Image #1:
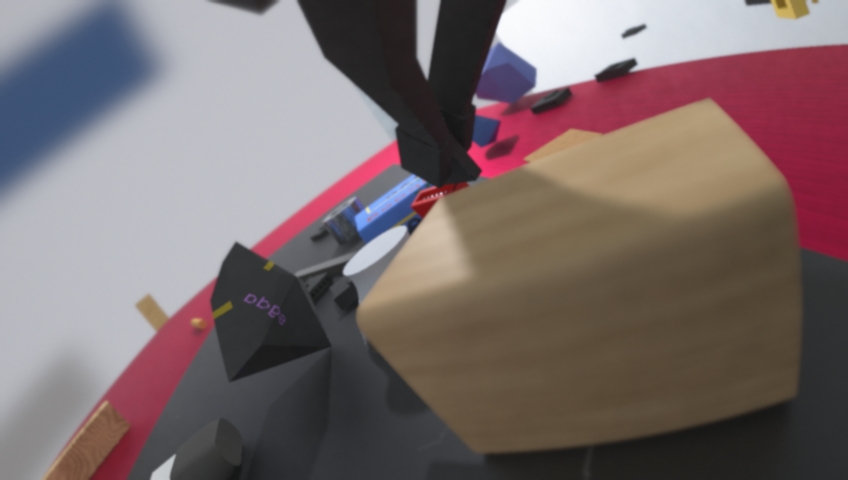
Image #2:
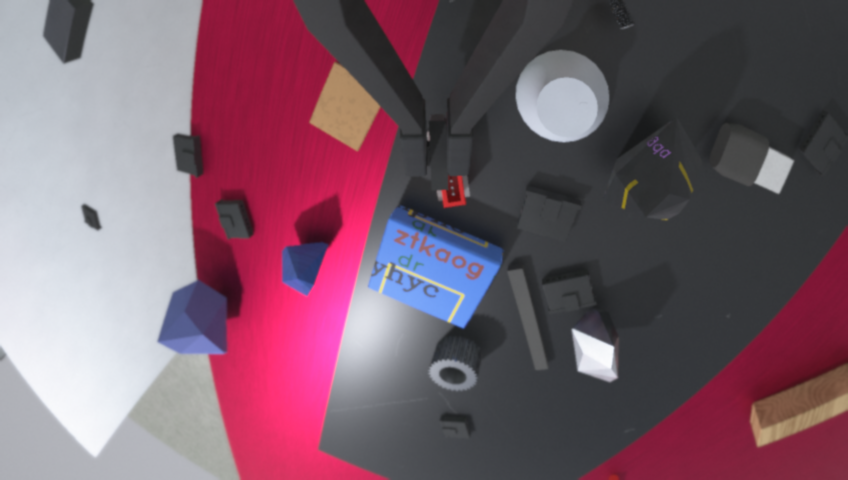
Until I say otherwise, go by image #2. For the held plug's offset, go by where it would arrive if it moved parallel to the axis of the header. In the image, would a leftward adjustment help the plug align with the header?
No

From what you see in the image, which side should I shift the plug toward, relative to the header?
The right

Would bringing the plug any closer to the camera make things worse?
Yes

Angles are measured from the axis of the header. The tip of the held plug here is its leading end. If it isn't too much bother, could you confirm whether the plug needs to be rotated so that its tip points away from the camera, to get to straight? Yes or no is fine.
No

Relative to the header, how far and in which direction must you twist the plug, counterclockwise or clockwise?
Twist it 7° counterclockwise.

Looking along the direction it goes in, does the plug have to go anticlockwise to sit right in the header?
Yes
